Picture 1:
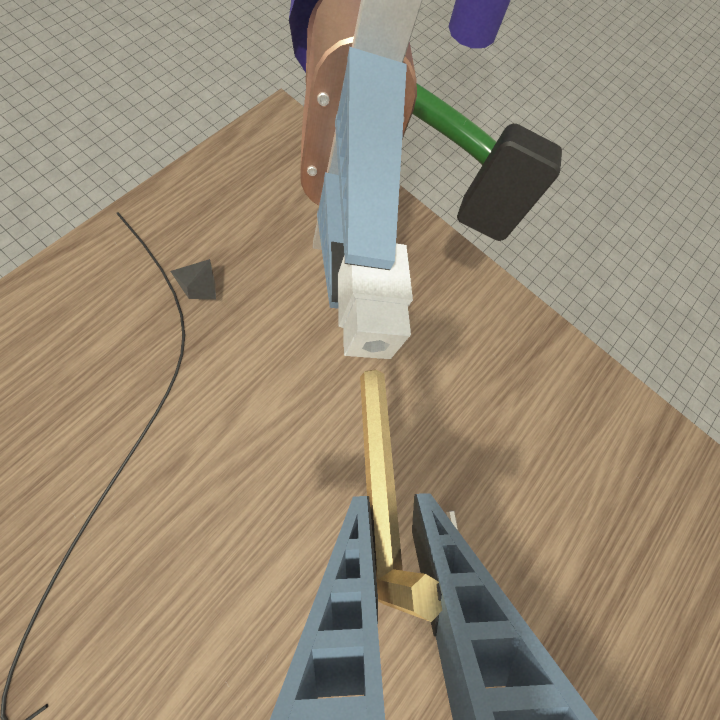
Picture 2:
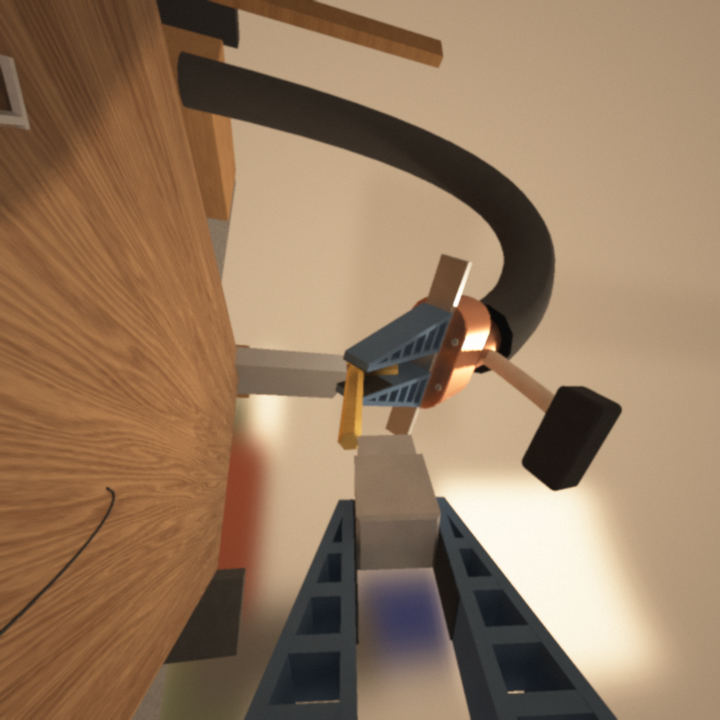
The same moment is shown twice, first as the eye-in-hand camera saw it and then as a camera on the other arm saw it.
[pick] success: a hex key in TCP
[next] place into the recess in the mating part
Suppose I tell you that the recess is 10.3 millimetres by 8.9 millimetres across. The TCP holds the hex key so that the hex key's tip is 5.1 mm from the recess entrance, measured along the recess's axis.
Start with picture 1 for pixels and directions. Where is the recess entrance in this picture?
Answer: x=375, y=346
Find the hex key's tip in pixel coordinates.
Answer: x=372, y=373
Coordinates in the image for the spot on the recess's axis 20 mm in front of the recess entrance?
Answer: x=379, y=400
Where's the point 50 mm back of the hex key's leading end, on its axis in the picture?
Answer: x=382, y=516
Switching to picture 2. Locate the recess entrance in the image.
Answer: x=383, y=454
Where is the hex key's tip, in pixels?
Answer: x=349, y=442
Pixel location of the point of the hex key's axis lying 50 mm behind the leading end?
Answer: x=354, y=383
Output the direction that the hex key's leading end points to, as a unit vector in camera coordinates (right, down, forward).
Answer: [-0.02, 0.40, -0.92]
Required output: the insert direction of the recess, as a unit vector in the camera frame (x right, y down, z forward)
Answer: [0.04, 0.40, -0.92]
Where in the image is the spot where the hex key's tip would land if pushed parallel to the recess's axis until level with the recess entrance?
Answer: x=349, y=450
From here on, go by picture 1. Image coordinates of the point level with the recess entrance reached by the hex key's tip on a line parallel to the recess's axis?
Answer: x=371, y=361
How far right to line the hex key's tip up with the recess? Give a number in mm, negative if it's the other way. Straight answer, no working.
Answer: 2
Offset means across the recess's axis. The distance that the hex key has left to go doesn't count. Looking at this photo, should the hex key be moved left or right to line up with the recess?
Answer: It should be moved right.
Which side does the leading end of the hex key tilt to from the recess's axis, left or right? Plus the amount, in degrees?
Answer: Left, 1 degree
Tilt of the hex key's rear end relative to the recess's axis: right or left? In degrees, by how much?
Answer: Right, 1 degree
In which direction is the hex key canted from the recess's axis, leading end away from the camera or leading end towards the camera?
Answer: Away
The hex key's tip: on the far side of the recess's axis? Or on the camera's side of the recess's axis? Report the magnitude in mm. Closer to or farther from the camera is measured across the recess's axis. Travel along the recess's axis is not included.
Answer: Far side, 13 mm
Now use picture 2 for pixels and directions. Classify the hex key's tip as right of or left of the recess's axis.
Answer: Left
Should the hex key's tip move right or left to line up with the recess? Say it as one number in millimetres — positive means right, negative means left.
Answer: 13
